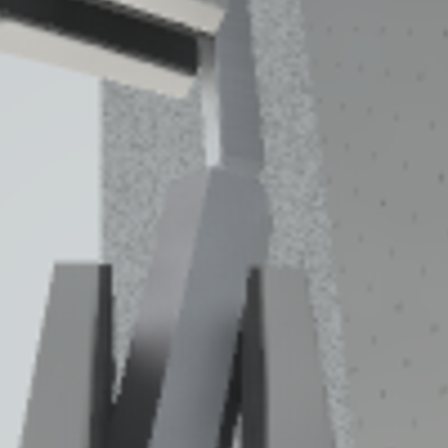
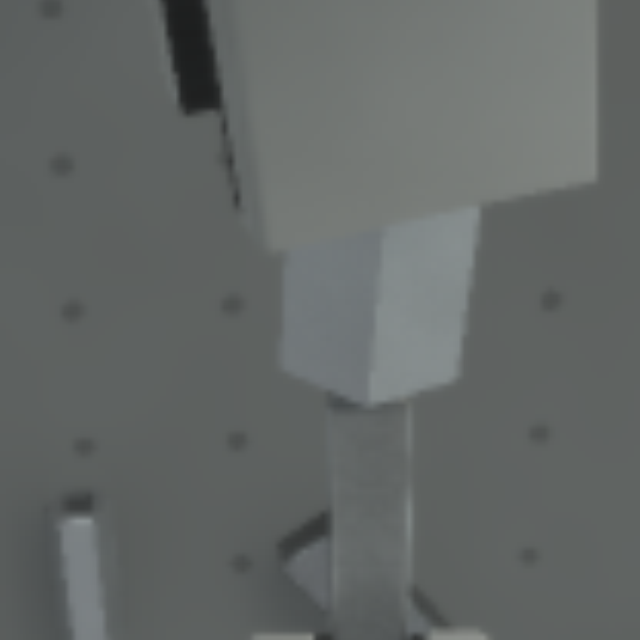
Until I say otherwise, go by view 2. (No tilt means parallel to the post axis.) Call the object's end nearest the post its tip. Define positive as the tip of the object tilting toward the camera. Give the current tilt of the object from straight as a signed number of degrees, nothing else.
-12

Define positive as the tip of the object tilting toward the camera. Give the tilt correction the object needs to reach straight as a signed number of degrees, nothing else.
12

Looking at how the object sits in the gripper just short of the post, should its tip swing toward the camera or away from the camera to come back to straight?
Its tip should swing 12° toward the camera.

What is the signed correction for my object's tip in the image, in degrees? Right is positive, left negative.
4°

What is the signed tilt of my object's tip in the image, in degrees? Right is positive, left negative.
-4°

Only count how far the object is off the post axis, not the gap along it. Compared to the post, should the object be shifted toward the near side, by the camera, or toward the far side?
Toward the far side, 2.4 mm.
